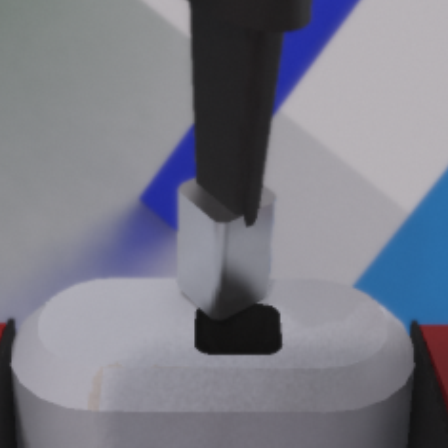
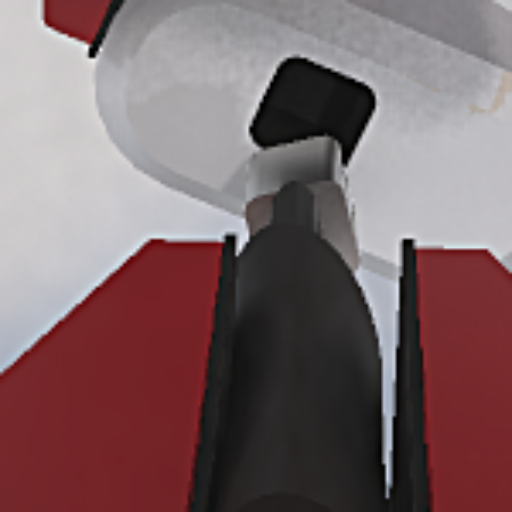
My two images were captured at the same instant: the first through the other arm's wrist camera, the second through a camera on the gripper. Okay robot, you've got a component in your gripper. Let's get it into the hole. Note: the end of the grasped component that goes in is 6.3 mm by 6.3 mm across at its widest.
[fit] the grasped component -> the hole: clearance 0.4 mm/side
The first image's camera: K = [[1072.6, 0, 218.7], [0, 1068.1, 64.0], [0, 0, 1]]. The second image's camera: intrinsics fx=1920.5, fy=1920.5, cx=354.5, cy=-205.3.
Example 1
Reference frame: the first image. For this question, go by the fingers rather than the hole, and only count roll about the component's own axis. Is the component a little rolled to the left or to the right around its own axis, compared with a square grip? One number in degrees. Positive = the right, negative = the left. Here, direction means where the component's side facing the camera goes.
15
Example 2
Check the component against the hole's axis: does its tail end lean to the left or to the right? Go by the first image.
Right
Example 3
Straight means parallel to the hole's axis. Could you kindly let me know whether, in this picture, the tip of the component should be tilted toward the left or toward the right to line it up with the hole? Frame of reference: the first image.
The tip should be tilted toward the right.
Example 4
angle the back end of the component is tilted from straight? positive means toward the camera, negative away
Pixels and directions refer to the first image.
+9°
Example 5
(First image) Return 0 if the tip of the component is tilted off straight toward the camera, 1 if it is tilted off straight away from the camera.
1
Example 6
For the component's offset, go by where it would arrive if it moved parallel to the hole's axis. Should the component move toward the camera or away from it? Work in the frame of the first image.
toward
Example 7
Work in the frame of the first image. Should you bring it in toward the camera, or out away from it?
In toward the camera
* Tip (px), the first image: (222, 289)
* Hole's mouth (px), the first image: (237, 328)
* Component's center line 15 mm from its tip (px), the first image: (229, 148)
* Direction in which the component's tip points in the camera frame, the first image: [-0.04, 0.86, 0.50]
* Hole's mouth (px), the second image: (312, 116)
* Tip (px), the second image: (301, 186)
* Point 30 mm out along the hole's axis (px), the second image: (297, 350)
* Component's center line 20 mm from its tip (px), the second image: (303, 289)
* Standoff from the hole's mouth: 0.7 mm
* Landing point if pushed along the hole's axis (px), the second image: (301, 181)
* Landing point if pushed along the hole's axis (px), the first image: (222, 296)
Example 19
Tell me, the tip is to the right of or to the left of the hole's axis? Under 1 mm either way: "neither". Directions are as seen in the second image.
neither
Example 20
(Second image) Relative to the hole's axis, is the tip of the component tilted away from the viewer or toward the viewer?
Away
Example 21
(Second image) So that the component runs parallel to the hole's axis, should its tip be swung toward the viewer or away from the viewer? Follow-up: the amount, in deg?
9° toward
